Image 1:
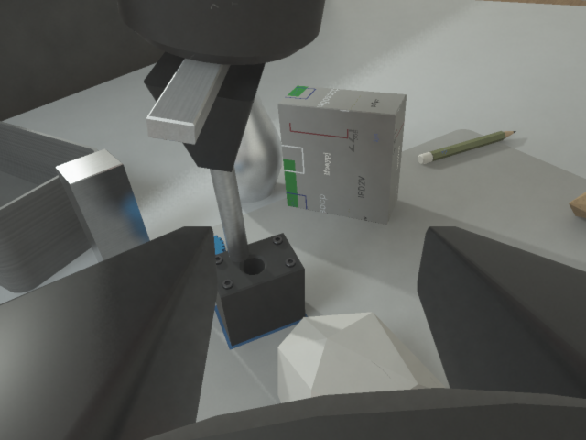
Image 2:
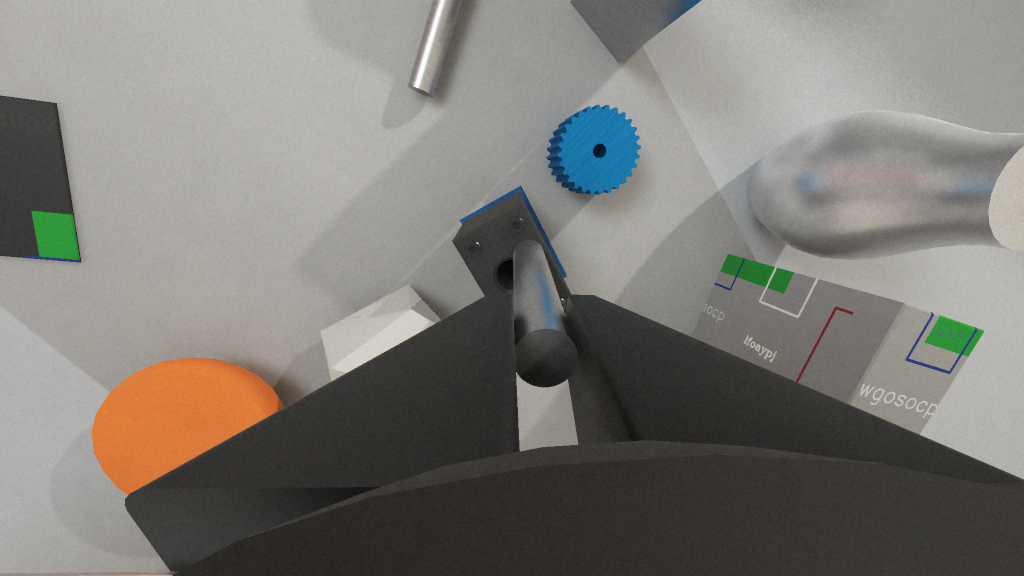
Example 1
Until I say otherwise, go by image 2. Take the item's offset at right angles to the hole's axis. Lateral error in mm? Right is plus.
6.8 mm
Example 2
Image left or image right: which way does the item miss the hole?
Image right
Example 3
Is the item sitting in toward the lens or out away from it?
in
